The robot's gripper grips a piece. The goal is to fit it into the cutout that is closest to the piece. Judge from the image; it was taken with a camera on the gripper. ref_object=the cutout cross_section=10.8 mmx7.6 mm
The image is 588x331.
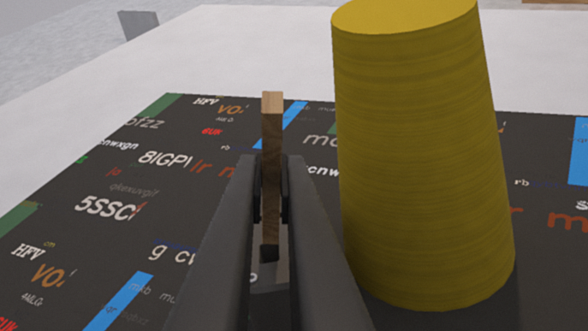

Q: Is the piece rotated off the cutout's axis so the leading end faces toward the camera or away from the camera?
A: Away
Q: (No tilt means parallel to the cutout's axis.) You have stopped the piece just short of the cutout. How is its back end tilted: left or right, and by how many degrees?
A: Right, 8.5°
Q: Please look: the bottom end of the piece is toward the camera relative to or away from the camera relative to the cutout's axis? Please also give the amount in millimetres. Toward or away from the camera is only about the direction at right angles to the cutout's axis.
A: 2.2 mm away
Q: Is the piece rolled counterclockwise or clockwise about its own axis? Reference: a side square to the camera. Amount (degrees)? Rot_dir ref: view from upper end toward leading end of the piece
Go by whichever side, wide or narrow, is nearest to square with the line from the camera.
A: 0.0°
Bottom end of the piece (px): (270, 233)
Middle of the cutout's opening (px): (269, 252)
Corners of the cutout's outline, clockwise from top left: (259, 244), (278, 241), (279, 260), (259, 263)
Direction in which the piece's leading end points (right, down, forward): [0.01, 0.71, 0.70]
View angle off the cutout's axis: 49.3°
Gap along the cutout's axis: 7.0 mm
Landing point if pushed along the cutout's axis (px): (274, 247)
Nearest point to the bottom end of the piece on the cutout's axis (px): (265, 238)
